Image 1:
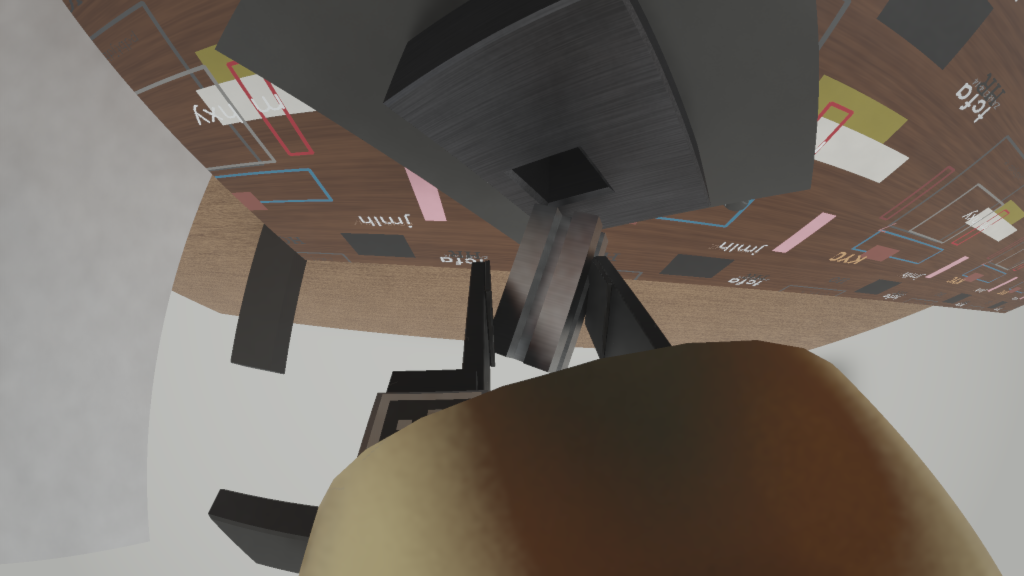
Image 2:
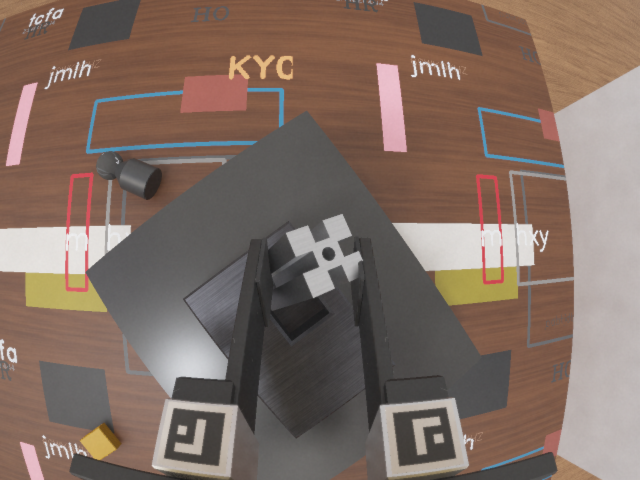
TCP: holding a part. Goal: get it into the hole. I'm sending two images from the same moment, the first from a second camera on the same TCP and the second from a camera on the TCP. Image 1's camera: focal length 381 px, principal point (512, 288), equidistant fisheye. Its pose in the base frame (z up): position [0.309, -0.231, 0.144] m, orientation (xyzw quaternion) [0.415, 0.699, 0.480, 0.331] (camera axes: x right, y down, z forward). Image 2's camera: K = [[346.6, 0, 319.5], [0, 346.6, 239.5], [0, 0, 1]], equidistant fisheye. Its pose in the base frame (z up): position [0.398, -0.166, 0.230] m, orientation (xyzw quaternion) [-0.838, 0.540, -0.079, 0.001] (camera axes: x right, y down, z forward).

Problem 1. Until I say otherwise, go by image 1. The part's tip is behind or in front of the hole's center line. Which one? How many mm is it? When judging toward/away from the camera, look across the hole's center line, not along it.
Behind, 14 mm
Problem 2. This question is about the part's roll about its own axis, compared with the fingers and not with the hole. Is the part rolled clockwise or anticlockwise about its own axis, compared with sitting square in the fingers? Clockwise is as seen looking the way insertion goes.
Anticlockwise
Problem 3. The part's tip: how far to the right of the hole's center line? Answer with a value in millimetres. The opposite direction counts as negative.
3
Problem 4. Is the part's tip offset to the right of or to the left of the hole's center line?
Right
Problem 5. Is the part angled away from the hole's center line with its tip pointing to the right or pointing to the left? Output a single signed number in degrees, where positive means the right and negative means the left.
17.0
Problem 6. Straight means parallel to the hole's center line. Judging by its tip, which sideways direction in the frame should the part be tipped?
Left
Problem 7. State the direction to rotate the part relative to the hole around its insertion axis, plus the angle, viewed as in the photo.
counterclockwise, 14.6°
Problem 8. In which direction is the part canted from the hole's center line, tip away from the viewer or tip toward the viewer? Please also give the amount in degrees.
Toward, 8.8°
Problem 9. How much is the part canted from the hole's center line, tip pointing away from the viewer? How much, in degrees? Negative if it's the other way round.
-8.8
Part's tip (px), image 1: (573, 222)
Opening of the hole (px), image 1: (561, 181)
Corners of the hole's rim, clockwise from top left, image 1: (511, 173), (578, 151), (608, 191), (548, 206)
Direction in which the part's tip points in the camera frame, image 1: [0.33, -0.94, 0.12]
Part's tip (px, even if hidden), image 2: (283, 279)
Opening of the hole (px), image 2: (296, 308)
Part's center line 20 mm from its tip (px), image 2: (300, 270)
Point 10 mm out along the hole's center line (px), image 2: (298, 311)
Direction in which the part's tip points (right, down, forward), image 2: [-0.39, 0.27, 0.88]
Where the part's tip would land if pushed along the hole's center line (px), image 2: (283, 279)
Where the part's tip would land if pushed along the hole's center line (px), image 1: (573, 206)
